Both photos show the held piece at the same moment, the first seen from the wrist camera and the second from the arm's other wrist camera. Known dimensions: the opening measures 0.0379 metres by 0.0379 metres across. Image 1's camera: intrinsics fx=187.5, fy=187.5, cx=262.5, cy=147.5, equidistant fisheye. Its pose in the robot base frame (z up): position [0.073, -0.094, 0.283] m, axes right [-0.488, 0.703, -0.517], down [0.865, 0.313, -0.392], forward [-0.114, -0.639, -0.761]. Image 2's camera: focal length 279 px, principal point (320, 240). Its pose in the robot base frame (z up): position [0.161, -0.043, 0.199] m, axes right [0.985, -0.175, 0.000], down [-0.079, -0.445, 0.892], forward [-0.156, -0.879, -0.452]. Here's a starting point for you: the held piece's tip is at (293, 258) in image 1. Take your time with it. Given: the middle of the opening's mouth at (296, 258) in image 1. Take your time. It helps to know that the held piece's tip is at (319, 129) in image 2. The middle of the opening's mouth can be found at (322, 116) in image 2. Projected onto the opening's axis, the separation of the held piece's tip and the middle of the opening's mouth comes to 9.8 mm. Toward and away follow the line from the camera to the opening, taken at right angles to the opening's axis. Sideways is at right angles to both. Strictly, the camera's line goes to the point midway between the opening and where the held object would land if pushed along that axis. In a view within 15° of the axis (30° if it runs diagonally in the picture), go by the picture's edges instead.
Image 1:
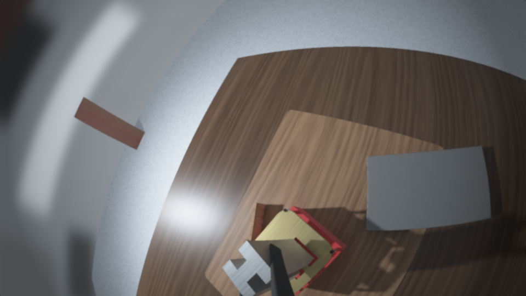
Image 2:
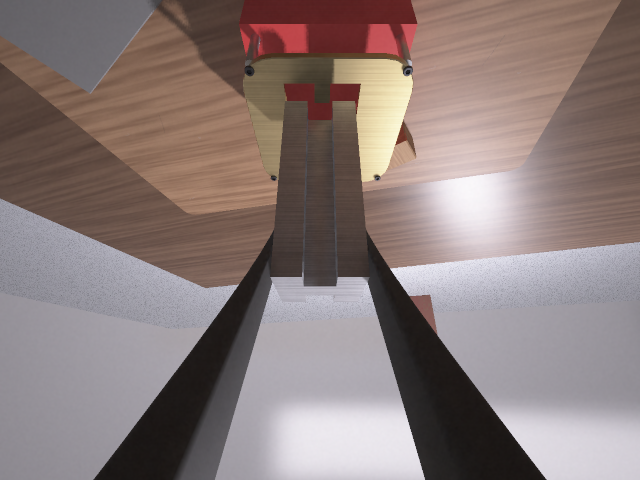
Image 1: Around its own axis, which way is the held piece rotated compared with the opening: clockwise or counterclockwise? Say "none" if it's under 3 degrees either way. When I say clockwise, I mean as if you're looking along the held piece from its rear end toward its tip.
none
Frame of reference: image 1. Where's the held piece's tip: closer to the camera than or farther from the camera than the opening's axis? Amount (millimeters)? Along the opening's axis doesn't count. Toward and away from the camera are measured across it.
1 mm closer
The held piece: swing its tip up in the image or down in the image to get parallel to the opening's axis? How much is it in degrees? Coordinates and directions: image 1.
0 degrees
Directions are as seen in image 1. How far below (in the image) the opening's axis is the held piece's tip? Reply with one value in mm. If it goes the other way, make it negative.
-1
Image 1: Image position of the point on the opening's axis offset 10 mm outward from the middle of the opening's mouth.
(293, 259)
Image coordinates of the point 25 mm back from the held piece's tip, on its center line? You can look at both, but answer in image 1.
(284, 261)
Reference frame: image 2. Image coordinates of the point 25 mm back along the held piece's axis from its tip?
(319, 165)
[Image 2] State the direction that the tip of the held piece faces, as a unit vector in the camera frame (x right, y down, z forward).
[0.00, -0.89, 0.45]
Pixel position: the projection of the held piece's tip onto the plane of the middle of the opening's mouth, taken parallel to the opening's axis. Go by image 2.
(319, 116)
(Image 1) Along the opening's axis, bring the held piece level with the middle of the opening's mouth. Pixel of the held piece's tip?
(296, 257)
